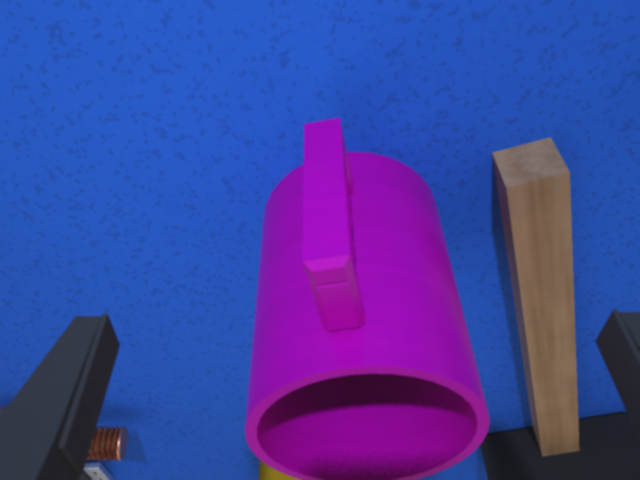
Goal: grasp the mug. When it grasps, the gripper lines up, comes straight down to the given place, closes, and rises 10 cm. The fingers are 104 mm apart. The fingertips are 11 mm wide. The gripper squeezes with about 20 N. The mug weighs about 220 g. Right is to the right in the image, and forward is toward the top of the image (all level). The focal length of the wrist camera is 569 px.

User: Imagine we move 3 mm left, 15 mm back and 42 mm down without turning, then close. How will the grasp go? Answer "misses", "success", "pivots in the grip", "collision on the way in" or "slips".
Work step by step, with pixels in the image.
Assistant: Open fingertips: (152, 242) and (518, 240)
Their height above the table: 66 mm
Way in: clear.
The fingers overlap it by 20 mm from their tips.
Width at the pads: 13 mm
Once gripped, the pads press on it head-on.
Weight: about 220 g
Center of mass: (353, 287), 49 mm horizontally from the middle of where it's gripped
The pads can hold that.
Answer: success
